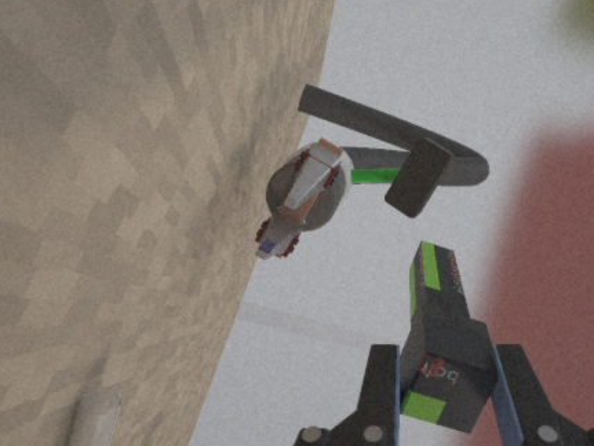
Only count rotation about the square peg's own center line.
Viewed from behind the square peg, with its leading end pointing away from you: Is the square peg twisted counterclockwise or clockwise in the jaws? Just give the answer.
Clockwise

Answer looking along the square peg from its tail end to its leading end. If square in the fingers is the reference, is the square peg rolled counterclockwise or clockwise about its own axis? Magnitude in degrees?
20° clockwise
